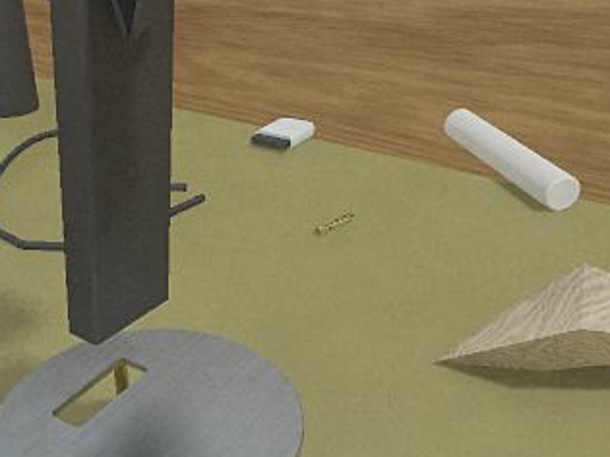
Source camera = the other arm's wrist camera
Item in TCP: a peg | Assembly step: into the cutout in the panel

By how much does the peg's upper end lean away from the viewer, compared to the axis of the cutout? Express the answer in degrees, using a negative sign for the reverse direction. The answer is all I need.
+1
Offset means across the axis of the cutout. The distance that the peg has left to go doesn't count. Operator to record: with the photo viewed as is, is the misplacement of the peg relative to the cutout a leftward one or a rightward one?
Rightward
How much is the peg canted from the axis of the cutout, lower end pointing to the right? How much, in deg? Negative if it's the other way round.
-5
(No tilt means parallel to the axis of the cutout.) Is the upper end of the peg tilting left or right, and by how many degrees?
Right, 5 degrees
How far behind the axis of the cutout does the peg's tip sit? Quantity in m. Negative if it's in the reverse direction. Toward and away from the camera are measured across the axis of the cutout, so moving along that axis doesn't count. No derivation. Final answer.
+0.001
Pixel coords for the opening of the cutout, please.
[101, 390]
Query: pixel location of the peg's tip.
[120, 317]
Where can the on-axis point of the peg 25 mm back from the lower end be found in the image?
[119, 242]
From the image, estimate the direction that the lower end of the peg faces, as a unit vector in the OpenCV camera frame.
[-0.02, 0.86, 0.51]
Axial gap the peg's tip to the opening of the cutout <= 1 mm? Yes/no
no
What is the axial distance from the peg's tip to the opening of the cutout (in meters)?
0.026 m
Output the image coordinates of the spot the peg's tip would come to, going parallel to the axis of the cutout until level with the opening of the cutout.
[128, 385]
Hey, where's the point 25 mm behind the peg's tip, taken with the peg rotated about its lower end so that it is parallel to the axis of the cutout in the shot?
[111, 243]
